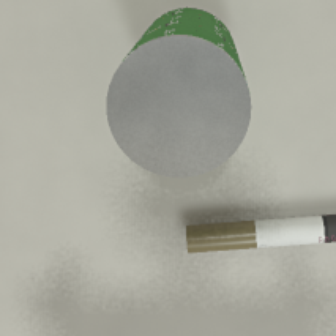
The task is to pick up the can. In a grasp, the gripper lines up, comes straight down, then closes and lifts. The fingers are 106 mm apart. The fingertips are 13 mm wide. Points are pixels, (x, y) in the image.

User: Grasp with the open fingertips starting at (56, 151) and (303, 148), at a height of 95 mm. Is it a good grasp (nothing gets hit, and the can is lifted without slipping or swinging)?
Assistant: No.
